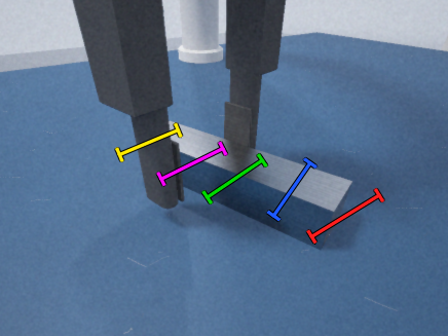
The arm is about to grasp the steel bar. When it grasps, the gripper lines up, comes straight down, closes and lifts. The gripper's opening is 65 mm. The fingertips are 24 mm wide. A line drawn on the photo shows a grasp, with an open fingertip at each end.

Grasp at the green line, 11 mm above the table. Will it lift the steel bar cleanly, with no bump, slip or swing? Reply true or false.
true
